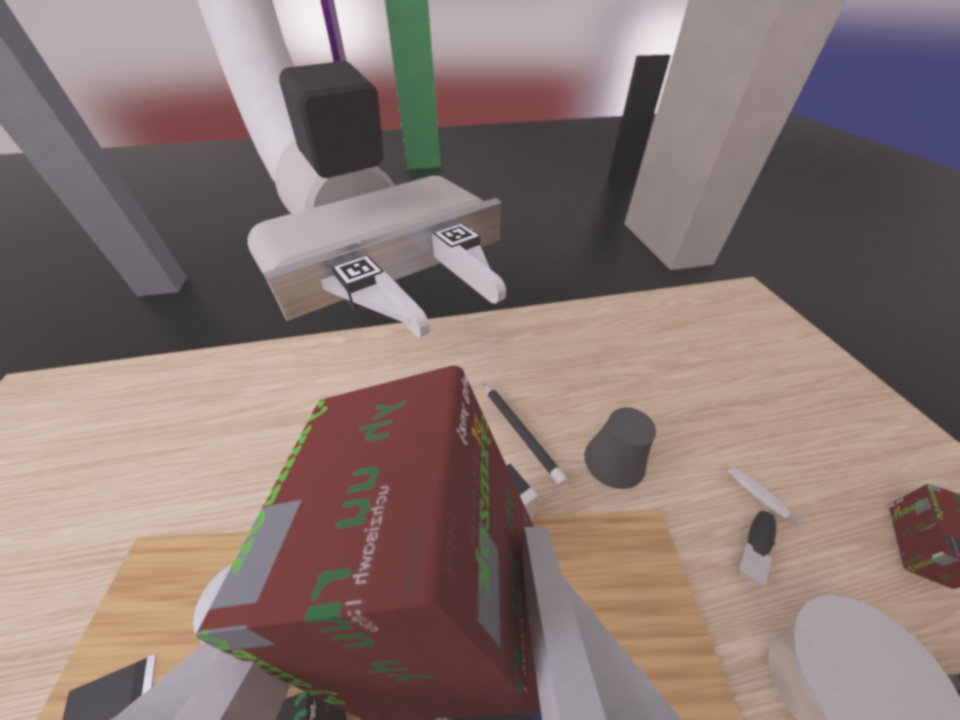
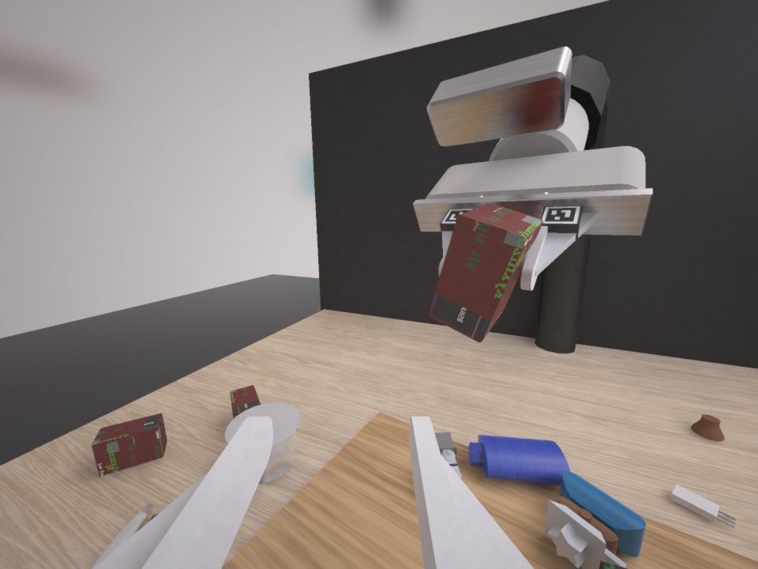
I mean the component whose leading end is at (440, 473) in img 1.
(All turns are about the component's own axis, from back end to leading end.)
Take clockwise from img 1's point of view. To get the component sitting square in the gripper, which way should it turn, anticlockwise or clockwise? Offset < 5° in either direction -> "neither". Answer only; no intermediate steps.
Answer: clockwise
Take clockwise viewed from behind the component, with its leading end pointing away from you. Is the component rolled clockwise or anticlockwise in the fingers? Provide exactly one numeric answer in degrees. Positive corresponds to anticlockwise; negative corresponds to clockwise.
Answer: 18.3
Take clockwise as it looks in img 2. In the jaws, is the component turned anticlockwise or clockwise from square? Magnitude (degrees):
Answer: clockwise, 18.3°
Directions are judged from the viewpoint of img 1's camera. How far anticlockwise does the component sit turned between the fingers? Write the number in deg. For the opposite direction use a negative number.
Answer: 18.3
